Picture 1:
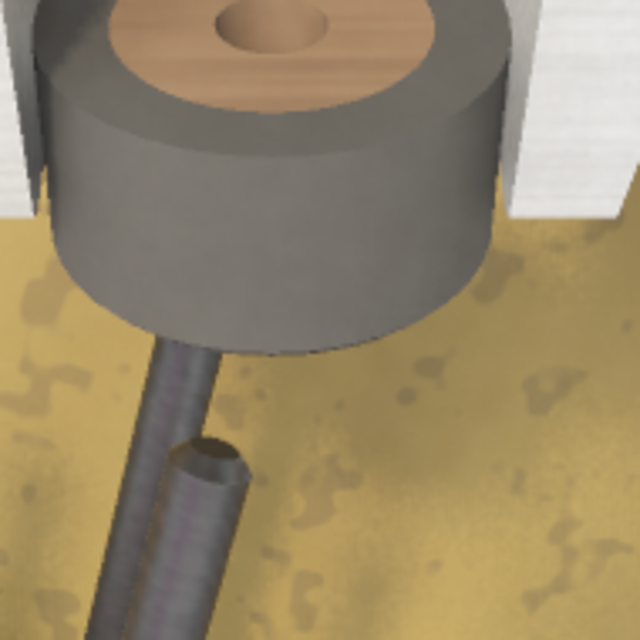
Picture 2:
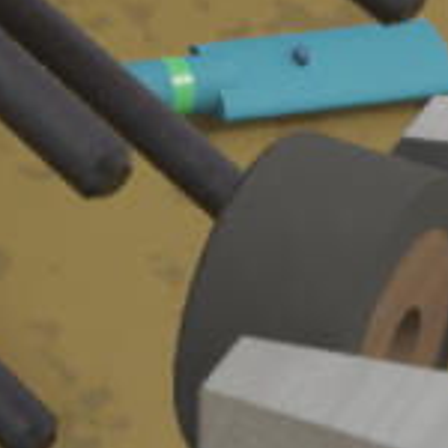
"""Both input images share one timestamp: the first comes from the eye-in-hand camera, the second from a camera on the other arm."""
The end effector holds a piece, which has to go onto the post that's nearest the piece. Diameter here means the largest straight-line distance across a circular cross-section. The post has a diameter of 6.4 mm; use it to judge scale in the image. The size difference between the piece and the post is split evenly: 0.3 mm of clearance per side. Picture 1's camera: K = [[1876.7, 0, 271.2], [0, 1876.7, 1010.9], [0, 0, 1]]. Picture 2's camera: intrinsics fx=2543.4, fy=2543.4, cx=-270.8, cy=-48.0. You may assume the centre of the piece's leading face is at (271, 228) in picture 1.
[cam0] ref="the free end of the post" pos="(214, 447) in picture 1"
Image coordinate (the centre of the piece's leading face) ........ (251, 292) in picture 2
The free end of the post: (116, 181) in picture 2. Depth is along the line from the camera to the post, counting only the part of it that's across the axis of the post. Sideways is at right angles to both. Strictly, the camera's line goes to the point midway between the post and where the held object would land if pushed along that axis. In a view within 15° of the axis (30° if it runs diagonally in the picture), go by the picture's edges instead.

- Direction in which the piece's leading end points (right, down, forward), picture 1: [0.00, 0.58, 0.82]
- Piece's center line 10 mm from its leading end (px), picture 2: (361, 331)
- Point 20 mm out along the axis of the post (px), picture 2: (280, 330)
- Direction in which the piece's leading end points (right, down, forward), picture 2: [-0.80, -0.25, 0.55]
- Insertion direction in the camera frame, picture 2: [-0.61, -0.58, 0.54]
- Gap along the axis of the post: 16.1 mm
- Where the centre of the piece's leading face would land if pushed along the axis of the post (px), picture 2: (120, 173)
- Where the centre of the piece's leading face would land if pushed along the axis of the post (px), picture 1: (212, 452)
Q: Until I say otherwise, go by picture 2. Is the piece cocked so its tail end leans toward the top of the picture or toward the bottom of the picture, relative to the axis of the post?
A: Up
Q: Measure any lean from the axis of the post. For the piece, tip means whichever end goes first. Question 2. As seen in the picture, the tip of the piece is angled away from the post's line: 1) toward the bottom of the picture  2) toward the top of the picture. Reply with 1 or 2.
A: 1
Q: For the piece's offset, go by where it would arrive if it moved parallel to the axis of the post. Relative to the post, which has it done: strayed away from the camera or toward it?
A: toward
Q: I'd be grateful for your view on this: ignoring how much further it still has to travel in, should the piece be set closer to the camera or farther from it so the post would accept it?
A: farther
